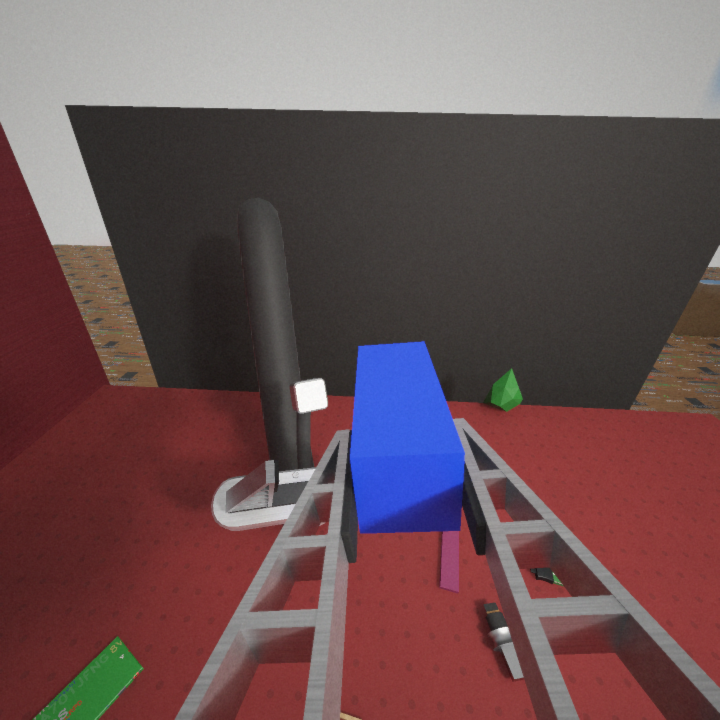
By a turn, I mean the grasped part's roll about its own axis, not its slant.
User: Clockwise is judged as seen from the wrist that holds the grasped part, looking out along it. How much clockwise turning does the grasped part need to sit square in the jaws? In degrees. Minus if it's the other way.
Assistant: -3.4
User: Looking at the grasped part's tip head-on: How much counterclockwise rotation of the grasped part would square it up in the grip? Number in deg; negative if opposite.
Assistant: -3.4
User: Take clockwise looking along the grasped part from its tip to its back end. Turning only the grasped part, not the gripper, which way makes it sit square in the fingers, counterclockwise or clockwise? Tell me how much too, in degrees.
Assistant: Clockwise, 3.4°
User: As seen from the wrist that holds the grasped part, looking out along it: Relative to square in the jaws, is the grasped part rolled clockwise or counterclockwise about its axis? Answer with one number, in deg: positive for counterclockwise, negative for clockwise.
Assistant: -3.4
